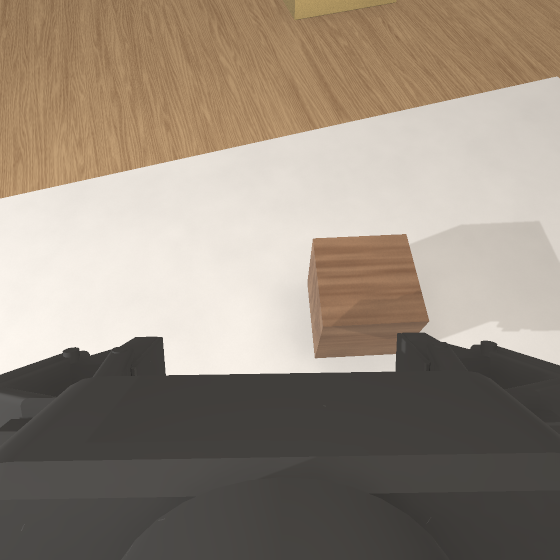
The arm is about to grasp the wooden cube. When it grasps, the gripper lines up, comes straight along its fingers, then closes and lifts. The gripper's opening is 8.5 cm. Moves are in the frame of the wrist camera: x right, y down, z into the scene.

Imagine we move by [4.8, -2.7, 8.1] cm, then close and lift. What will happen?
It's held firmly, and lifts cleanly.

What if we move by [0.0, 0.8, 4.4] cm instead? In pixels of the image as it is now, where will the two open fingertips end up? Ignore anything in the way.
[193, 359] and [367, 356]
